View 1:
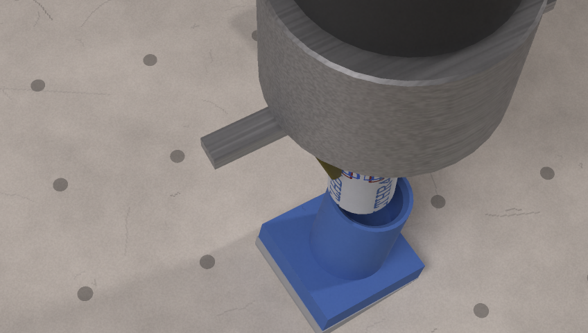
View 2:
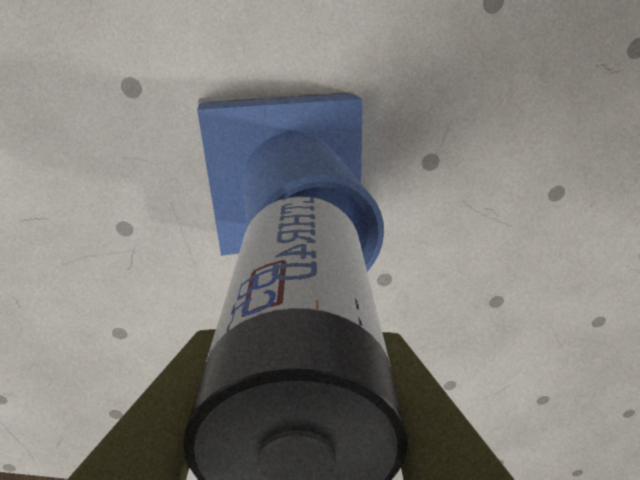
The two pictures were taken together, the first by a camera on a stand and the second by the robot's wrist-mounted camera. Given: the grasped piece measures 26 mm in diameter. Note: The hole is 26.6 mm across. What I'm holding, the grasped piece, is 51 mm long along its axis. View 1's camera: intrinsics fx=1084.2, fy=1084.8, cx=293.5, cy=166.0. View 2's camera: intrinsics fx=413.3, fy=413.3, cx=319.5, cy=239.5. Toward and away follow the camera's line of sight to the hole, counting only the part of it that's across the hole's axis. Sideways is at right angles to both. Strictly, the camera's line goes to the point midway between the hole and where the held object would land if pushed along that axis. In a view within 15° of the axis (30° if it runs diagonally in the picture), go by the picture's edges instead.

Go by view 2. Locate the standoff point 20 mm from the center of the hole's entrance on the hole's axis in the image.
[337, 286]
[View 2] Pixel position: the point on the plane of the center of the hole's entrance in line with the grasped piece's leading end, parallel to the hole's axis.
[296, 234]
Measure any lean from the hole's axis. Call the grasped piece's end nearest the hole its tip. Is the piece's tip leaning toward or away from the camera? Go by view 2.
It's leaning away from the camera.
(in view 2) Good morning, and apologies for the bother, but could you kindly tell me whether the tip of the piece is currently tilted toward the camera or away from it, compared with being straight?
Away
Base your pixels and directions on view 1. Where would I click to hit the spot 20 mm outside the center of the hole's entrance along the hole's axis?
[383, 166]
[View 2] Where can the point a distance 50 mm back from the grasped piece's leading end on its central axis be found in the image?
[296, 455]
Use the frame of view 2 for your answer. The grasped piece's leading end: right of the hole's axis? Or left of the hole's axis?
Left
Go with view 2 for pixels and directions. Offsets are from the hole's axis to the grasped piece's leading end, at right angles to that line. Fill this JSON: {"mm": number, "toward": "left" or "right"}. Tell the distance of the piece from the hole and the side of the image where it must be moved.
{"mm": 4.5, "toward": "right"}
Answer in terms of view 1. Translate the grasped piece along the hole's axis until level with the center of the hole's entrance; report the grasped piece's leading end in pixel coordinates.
[356, 194]
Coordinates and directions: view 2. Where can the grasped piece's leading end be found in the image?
[301, 250]
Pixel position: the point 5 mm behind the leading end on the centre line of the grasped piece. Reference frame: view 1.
[362, 177]
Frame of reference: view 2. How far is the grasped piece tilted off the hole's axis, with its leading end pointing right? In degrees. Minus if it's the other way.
9
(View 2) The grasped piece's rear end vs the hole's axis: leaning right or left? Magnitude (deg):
Left, 9°
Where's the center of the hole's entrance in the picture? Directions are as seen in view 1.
[371, 193]
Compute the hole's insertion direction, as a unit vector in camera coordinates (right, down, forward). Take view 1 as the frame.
[-0.17, 0.52, 0.84]
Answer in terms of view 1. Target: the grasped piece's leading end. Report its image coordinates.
[361, 183]
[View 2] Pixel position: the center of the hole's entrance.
[318, 241]
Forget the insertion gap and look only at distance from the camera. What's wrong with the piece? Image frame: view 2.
Too close to the camera.
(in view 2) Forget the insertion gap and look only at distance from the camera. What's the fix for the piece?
Move it away from the camera.
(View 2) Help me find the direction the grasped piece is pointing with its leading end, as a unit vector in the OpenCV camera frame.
[-0.03, -0.45, 0.89]
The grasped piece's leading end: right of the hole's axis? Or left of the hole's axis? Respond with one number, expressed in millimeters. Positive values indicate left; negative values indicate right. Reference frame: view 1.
5.1
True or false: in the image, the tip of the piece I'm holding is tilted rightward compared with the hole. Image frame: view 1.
True
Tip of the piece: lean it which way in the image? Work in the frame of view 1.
Left
